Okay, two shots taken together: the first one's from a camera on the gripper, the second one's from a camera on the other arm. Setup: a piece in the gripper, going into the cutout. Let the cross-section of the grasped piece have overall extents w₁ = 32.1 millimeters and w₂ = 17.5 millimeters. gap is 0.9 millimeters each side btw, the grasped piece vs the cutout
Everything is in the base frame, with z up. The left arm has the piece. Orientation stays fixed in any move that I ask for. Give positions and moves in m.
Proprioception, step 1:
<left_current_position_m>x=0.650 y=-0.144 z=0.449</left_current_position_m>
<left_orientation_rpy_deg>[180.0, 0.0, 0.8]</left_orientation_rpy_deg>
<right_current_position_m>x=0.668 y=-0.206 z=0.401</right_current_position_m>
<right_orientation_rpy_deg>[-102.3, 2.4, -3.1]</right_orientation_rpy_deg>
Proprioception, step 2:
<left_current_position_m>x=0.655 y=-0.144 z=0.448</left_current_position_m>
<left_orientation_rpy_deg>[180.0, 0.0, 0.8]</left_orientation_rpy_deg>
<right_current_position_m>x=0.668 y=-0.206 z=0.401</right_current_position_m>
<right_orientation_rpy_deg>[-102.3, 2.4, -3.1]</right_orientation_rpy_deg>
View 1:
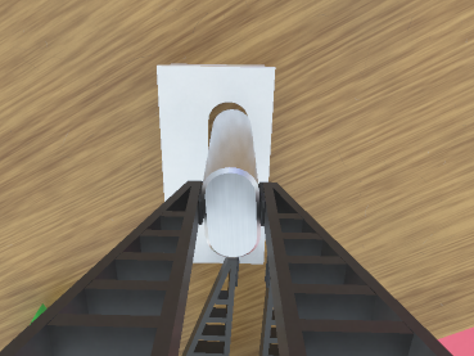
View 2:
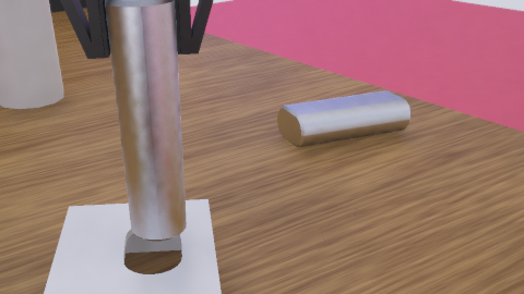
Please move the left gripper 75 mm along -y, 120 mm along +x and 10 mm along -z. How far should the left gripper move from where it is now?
x=0.120 y=-0.075 z=-0.010
